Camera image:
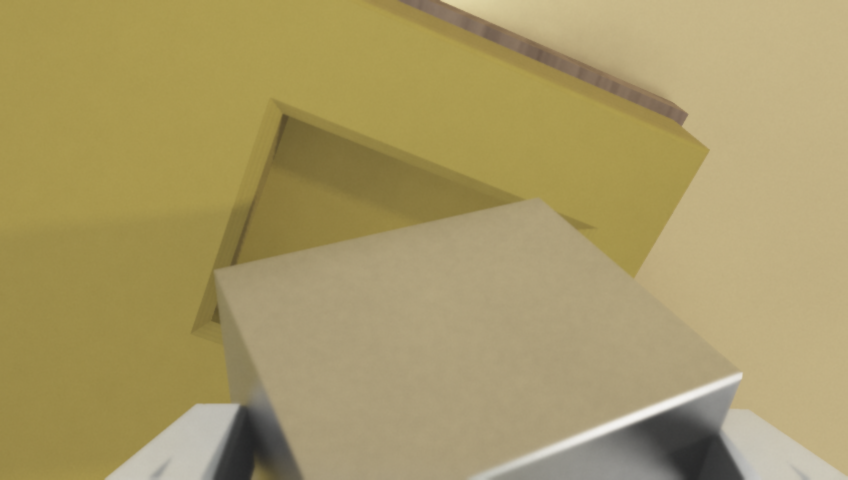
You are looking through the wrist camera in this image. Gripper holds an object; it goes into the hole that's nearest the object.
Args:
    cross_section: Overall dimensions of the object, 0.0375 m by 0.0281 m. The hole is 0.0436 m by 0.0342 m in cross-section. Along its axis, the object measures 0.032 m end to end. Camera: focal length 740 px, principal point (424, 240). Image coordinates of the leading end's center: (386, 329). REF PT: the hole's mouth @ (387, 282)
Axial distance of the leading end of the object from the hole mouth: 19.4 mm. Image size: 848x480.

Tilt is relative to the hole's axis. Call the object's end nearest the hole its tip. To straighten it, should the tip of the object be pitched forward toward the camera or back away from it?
The tip should be pitched back away from the camera.

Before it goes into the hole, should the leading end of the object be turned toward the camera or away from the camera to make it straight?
away

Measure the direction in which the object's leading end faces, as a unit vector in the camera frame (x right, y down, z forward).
[-0.45, -0.52, 0.73]

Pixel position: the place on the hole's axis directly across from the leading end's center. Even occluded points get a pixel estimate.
(380, 357)

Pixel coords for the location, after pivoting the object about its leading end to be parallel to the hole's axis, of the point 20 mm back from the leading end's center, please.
(376, 440)

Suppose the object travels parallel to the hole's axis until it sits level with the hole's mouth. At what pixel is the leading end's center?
(393, 258)

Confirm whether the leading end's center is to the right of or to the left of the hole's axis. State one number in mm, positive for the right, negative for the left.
0.5

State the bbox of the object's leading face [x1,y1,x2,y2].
[212, 196, 537, 460]

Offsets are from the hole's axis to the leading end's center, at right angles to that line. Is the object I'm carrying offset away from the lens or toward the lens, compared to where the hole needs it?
It's offset toward the lens.

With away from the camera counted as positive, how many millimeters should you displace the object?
3.9 mm

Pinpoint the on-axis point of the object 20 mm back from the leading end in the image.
(470, 454)

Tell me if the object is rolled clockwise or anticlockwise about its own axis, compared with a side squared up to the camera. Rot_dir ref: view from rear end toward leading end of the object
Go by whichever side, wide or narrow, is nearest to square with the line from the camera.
Clockwise

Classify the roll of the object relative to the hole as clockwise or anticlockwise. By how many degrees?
Anticlockwise, 22 deg

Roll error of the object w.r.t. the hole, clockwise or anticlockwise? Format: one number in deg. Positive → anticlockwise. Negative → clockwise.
22

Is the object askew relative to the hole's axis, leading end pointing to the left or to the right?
Left

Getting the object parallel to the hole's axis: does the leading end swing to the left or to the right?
Right

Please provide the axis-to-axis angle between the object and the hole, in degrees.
29 deg
